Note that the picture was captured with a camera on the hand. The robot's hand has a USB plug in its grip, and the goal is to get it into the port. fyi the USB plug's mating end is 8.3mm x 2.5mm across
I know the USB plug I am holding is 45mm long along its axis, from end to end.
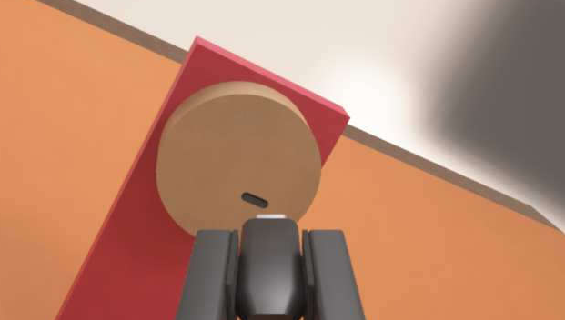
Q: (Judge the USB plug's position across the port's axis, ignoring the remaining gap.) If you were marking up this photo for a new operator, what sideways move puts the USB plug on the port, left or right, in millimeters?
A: Left, 2.8 mm
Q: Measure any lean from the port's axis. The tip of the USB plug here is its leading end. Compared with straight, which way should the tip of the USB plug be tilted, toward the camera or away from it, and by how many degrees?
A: Toward the camera, 5°
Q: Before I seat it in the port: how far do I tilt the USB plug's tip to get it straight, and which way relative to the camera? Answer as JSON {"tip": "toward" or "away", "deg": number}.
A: {"tip": "toward", "deg": 5}
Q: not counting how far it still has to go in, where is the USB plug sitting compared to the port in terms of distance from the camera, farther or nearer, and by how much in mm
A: nearer, 9.3 mm
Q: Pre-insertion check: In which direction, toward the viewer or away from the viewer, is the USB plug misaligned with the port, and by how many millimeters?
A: Toward the viewer, 9.3 mm
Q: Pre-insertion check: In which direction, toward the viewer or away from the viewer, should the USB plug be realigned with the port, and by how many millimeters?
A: Away from the viewer, 9.3 mm
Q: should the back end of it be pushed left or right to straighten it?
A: right
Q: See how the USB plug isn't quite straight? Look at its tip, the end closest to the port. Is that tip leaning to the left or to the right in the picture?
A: Right
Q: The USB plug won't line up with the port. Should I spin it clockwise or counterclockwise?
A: Spin it 28° clockwise.
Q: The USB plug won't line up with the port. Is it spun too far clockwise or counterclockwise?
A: It's spun 28° too far counterclockwise.
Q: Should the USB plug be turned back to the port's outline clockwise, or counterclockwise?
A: clockwise
